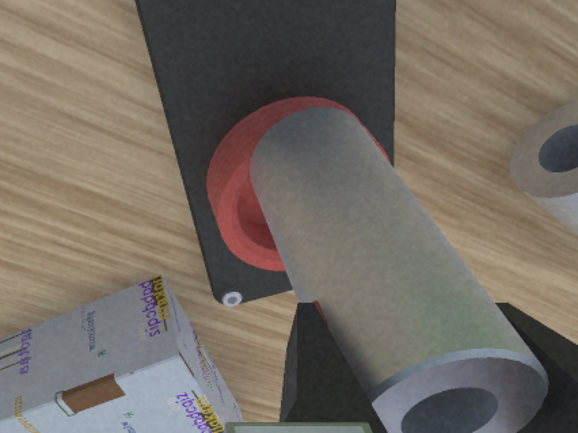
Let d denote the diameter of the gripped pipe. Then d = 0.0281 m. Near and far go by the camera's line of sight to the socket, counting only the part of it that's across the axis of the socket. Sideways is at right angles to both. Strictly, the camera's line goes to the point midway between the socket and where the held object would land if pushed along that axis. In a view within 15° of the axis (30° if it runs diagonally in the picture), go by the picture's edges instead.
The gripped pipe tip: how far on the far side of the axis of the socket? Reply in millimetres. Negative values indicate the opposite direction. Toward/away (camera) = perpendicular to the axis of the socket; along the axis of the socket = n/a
-12.0
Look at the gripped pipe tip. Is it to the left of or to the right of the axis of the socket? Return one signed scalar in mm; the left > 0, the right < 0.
-5.9
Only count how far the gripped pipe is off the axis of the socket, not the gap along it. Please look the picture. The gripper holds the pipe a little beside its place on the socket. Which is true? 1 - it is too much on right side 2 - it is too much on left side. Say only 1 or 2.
1
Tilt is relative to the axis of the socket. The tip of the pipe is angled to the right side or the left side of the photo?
It is angled to the right side.
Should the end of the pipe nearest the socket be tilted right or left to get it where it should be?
left
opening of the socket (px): x=304, y=204
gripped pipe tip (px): x=308, y=161
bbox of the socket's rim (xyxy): [238, 145, 370, 255]
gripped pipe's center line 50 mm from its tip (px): x=388, y=306
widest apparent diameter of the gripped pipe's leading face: 124 px
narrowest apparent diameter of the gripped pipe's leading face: 94 px
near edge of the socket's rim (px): x=276, y=159
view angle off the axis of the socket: 40°
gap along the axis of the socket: 1.0 mm
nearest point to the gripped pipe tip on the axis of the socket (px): x=305, y=206
